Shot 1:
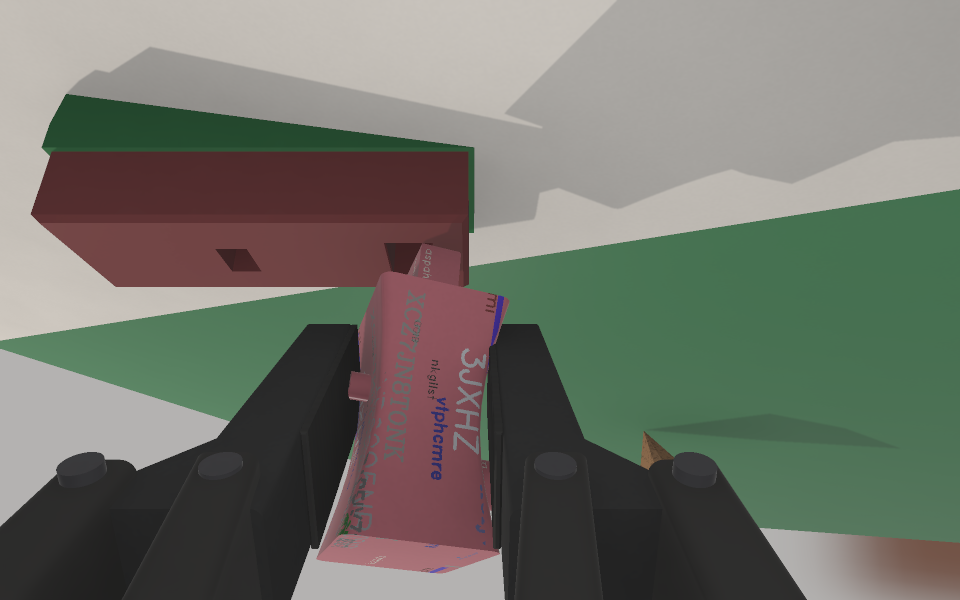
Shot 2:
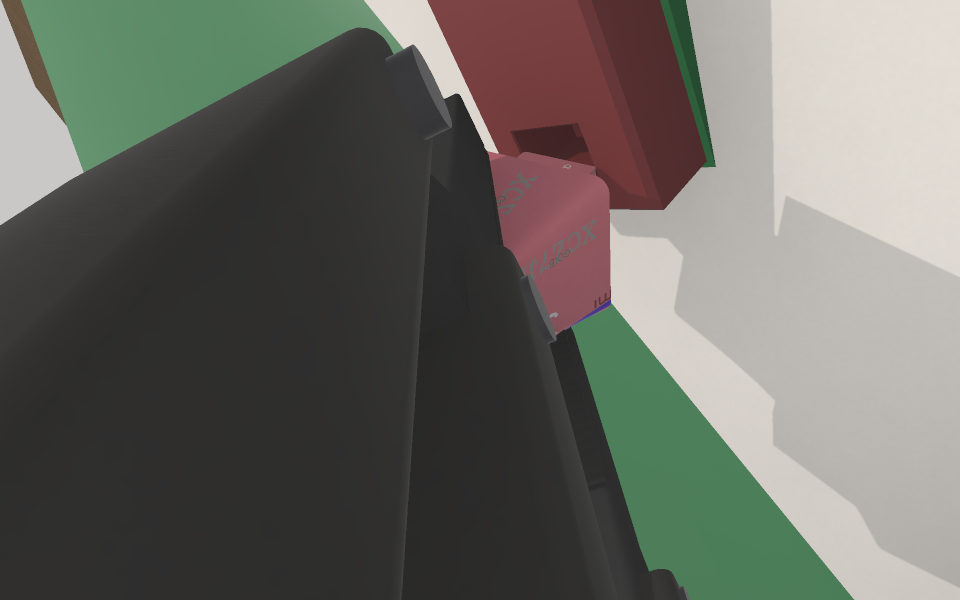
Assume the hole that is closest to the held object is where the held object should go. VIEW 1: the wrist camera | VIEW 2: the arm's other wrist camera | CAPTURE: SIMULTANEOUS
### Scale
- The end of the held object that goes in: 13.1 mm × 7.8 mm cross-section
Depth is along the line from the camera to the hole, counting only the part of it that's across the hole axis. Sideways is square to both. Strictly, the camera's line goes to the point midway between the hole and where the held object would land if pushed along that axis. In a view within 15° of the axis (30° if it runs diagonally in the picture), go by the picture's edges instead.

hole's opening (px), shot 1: (411, 260)
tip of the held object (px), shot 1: (432, 263)
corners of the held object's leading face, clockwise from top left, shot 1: (422, 243), (459, 252), (441, 282), (407, 275)
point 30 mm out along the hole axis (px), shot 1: (405, 407)
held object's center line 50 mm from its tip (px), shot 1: (403, 526)
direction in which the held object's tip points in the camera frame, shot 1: [0.06, -0.86, 0.50]
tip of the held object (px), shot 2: (561, 179)
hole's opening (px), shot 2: (553, 153)
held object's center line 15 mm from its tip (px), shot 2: (509, 229)
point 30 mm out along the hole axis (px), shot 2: (427, 268)
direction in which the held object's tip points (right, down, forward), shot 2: [0.60, -0.59, 0.55]
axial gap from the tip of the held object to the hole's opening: 1.0 mm
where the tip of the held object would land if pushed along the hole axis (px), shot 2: (564, 176)
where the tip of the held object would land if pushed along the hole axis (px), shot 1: (432, 259)

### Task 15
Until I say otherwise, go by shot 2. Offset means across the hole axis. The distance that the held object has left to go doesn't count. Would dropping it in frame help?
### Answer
No

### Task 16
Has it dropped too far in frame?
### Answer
Yes

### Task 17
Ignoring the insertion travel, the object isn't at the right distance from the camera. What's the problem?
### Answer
It's too far from the camera.

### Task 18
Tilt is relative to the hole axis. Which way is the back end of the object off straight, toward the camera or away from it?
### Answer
Toward the camera, by 7°.

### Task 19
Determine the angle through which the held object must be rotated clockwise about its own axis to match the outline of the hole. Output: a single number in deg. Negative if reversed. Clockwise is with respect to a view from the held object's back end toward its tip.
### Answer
-18

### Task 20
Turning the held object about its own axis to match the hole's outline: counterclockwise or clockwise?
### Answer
counterclockwise

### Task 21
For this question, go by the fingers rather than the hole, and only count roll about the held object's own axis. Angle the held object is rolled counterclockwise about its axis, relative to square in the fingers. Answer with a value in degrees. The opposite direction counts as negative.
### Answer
-18

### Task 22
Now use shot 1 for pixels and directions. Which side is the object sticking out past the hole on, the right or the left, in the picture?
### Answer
right
